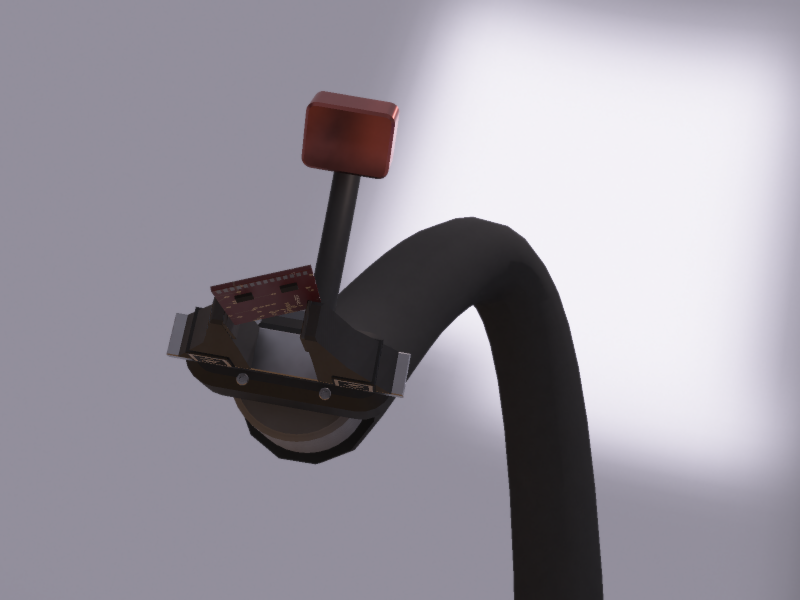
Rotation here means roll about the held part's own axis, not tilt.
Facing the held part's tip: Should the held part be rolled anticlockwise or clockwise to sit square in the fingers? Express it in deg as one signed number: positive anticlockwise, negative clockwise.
-23

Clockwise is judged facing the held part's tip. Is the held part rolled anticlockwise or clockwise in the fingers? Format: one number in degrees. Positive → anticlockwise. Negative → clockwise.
23

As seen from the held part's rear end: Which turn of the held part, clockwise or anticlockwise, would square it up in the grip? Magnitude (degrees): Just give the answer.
Anticlockwise, 23°

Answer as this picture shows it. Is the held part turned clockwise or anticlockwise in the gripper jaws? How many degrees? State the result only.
Anticlockwise, 23°
